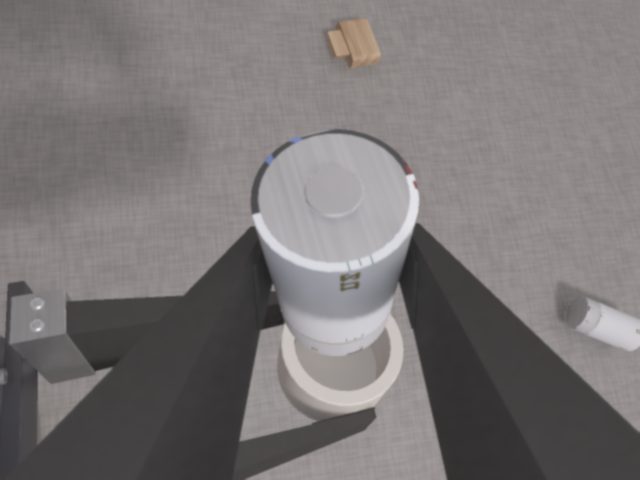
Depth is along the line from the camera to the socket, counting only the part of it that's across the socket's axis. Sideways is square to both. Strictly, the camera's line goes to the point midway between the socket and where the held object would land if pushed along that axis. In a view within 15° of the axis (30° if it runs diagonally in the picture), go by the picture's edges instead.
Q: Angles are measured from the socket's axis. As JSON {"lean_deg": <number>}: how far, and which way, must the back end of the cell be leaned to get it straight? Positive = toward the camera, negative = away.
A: {"lean_deg": -8.6}

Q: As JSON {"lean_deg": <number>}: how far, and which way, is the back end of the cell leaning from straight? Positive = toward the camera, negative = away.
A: {"lean_deg": 8.6}

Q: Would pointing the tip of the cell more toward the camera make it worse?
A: No

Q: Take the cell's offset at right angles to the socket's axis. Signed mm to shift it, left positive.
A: -6.9 mm

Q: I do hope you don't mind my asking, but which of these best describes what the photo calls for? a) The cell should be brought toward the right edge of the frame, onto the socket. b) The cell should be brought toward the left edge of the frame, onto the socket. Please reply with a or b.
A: a

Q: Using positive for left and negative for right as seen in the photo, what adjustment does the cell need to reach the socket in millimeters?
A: -6.9 mm

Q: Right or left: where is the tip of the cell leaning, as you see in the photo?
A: right

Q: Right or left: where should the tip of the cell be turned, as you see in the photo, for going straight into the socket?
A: left
